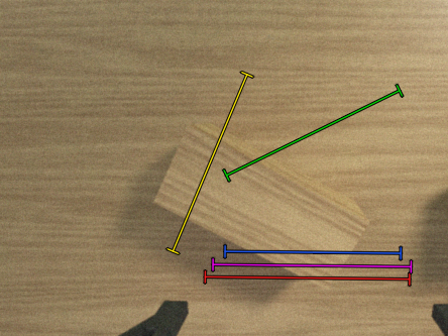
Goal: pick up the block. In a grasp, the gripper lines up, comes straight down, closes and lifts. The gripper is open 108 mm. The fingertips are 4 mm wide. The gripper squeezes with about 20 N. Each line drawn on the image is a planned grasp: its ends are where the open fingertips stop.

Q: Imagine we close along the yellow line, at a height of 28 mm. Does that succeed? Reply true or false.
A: true
